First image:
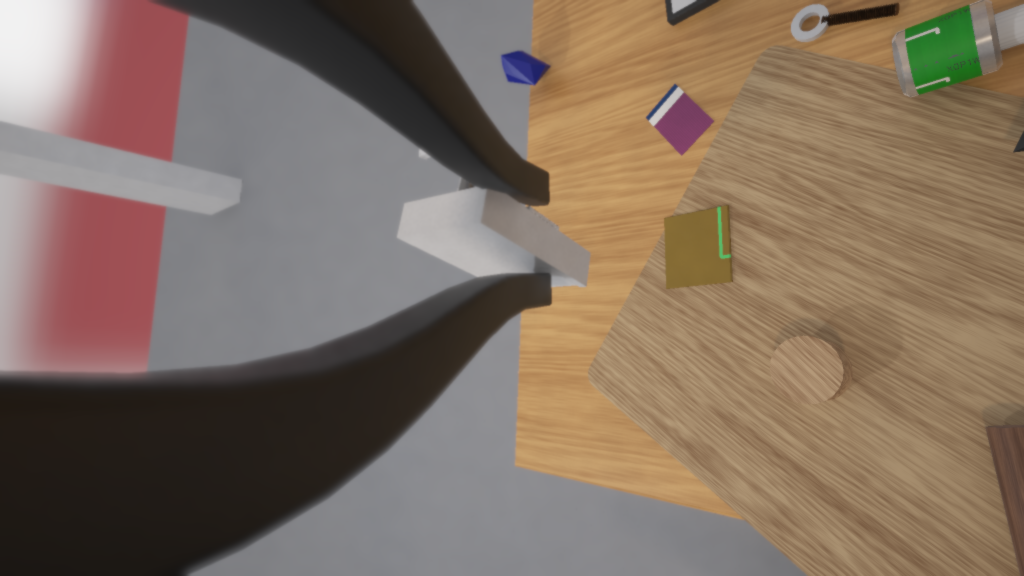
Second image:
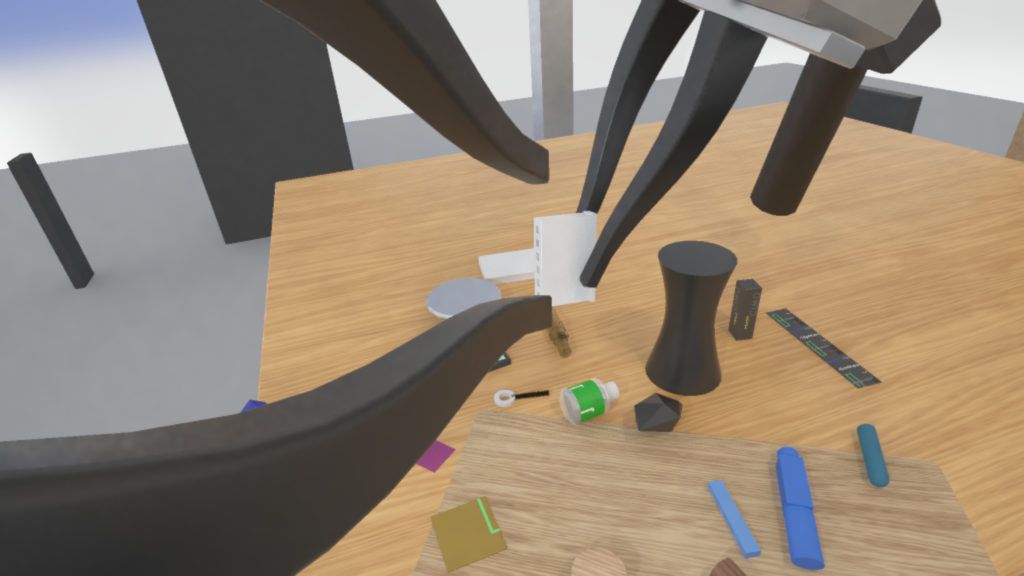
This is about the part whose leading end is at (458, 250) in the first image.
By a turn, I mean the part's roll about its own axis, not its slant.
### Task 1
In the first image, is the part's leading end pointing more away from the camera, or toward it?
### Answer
away
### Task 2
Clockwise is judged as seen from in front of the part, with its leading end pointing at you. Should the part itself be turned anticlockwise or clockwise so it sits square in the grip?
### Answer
clockwise
